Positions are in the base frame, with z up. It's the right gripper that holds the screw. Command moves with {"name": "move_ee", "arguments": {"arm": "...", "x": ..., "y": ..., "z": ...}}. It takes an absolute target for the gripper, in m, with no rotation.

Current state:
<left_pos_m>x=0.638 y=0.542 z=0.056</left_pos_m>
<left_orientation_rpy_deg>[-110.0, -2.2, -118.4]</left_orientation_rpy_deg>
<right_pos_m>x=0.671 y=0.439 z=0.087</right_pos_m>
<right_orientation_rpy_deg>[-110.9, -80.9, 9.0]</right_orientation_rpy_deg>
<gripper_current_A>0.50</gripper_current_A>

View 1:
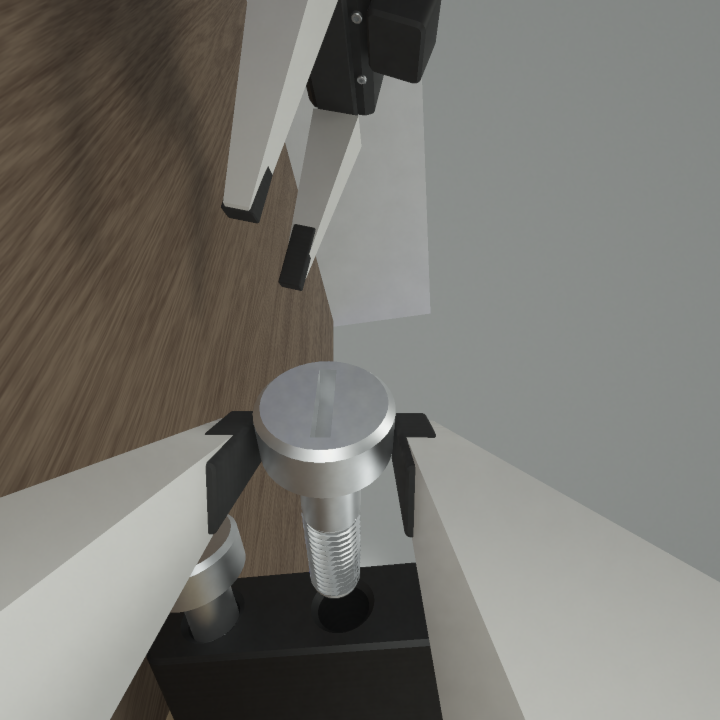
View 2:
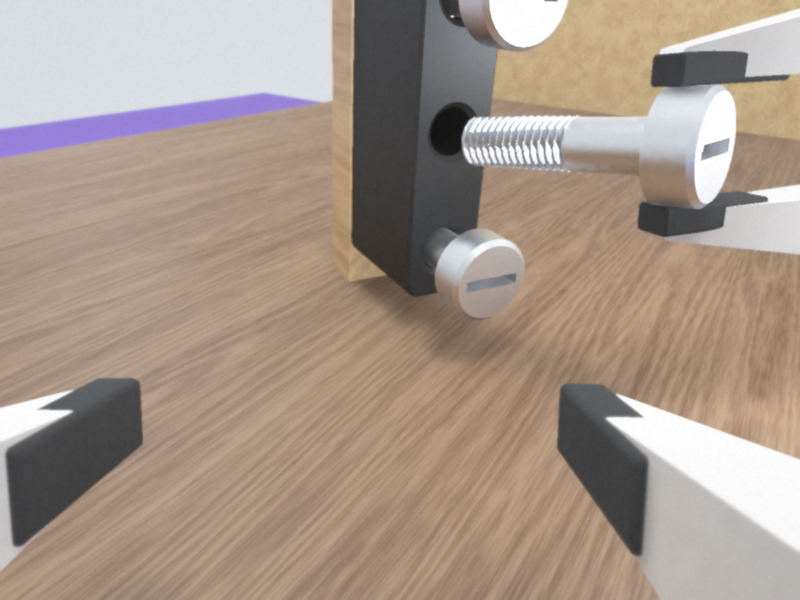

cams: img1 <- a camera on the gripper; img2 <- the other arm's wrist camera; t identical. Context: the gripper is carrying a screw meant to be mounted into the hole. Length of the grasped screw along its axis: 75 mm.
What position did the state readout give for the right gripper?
x=0.671 y=0.439 z=0.087
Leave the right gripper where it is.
{"name": "move_ee", "arguments": {"arm": "right", "x": 0.671, "y": 0.439, "z": 0.087}}
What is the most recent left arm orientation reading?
[-110.0, -2.2, -118.4]
